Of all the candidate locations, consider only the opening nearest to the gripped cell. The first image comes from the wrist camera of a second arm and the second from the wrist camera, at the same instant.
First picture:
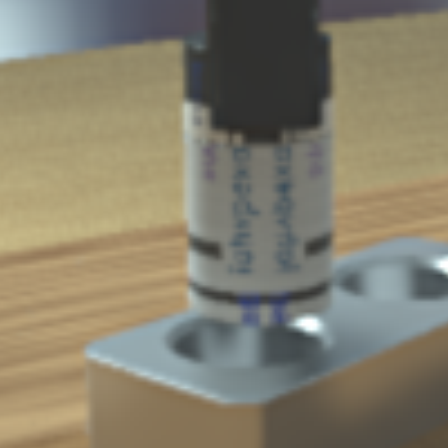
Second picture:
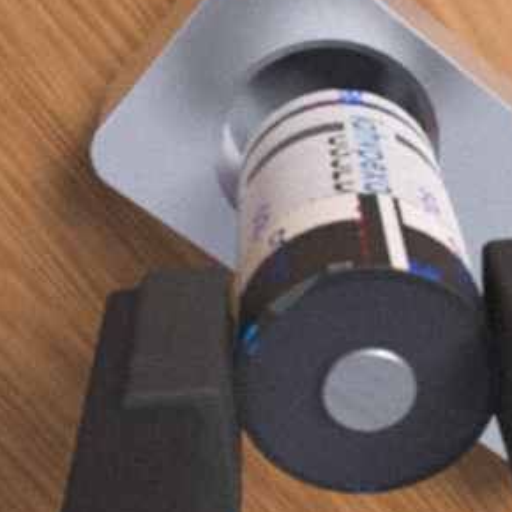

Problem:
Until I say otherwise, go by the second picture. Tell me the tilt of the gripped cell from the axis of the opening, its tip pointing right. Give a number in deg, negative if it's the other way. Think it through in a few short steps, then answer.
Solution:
Tip at (337, 183)
50 mm back along its center line: (361, 340)
If it were straight, that would be at (361, 340)
The difference has a component of 0.0 px left
At about 7.72 px/mm, that's 0.0 / 7.72 = 0.0 mm
Its rear end leans asin(0.0 / 50) = 0° that way
Answer: 0
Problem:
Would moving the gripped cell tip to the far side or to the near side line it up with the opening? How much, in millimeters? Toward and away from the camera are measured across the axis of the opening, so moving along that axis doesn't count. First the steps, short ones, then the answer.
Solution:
The second picture: tip at (337, 183), opening at (326, 148)
The first picture: tip at (261, 302), opening at (249, 337)
Let g be the gap along the axis, d the offset away from the second picture's camera, and s the offset to the right in the second picture
s ≈ 1.1 mm
In the second picture it looks 5.9 mm out along the axis: 0.38 g + 0.92 d - 0.01 s = 5.9
In the first picture it looks 8.0 mm out along the axis: 0.94 g + 0.03 d + 0.33 s = 8.0
Solving: g = 8.0 mm, d = 3.1 mm
Answer: near side, 3.1 mm
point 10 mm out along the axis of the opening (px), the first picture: (248, 295)
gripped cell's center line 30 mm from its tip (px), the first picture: (259, 174)
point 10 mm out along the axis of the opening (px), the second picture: (329, 172)
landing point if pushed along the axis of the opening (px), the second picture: (334, 164)
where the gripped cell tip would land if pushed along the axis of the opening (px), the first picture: (261, 335)
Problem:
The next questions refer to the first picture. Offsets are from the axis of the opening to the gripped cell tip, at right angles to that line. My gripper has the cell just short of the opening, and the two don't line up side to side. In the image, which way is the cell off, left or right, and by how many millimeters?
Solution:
Right, 2.9 mm
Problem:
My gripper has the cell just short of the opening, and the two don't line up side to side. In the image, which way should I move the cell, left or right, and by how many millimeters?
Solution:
Left, 2.9 mm
